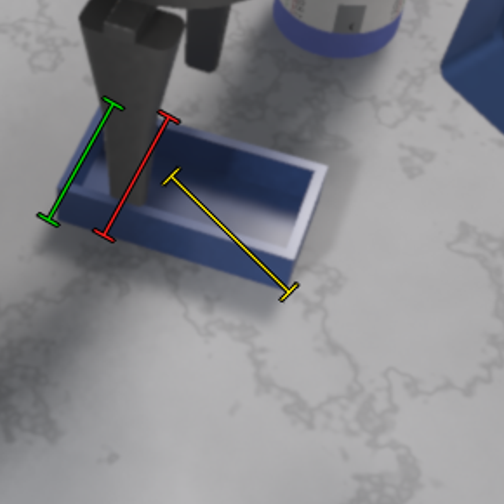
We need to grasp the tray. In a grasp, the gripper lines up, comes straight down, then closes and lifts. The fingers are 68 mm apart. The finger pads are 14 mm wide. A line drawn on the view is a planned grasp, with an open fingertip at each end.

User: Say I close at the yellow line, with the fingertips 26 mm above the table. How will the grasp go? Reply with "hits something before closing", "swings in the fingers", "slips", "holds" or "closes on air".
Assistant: closes on air
